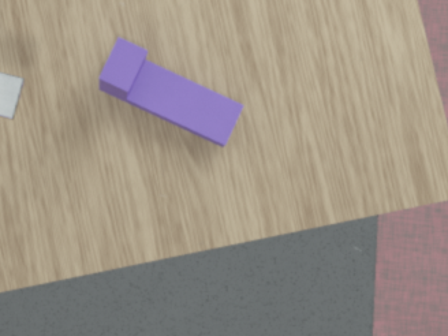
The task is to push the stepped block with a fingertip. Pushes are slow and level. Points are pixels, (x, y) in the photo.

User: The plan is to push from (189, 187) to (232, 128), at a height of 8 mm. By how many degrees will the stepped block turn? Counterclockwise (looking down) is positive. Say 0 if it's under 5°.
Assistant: 18
